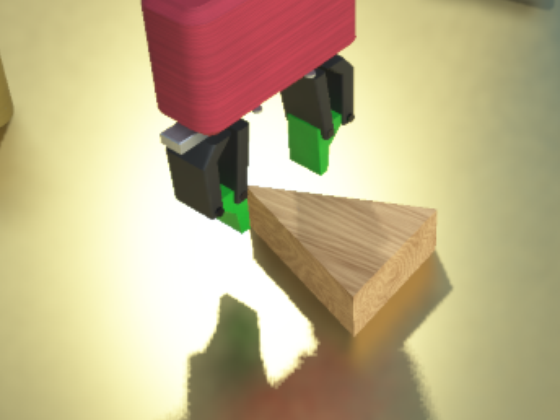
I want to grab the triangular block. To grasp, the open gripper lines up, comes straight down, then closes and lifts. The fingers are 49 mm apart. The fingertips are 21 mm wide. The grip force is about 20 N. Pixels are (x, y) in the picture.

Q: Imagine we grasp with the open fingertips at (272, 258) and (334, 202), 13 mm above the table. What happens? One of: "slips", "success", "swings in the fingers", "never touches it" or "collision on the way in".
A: success
